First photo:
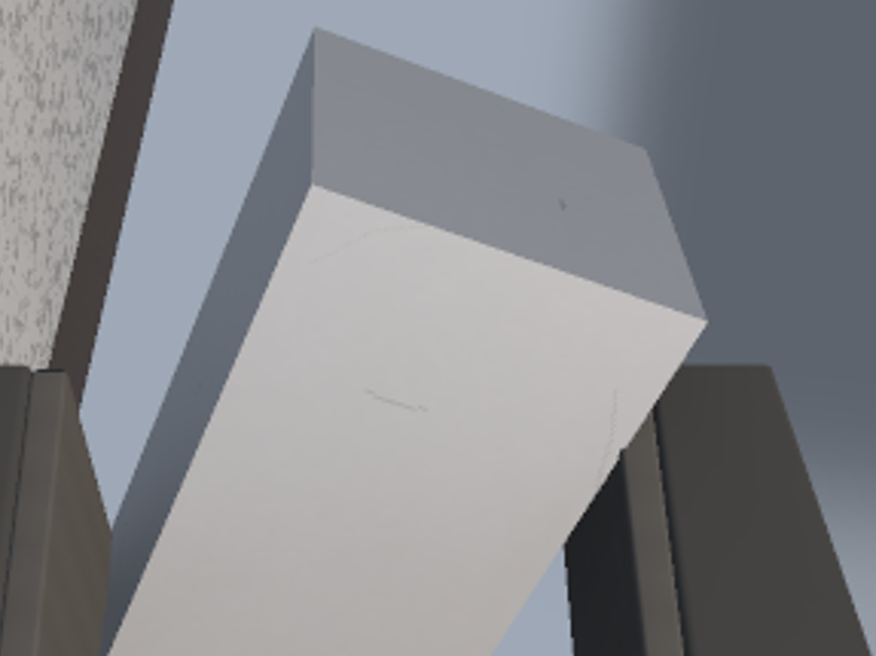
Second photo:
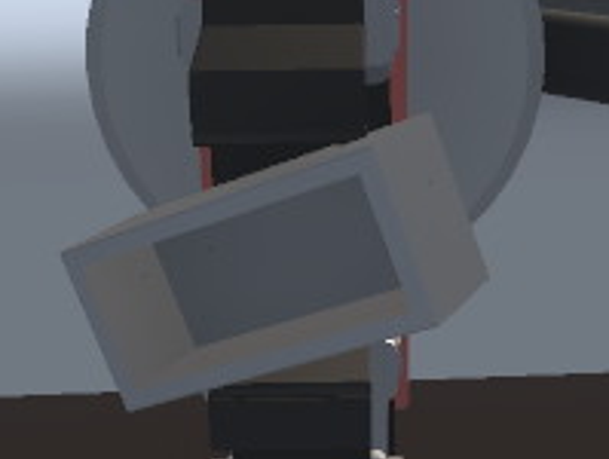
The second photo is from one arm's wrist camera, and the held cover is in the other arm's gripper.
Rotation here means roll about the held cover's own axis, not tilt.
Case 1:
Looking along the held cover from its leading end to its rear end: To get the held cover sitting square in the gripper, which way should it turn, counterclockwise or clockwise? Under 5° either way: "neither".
clockwise
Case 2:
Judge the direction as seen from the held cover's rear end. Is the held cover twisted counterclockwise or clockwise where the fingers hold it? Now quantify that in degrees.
clockwise, 21°
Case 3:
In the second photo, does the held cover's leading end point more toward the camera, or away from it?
toward
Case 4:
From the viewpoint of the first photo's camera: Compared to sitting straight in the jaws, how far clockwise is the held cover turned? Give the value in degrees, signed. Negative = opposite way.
+21
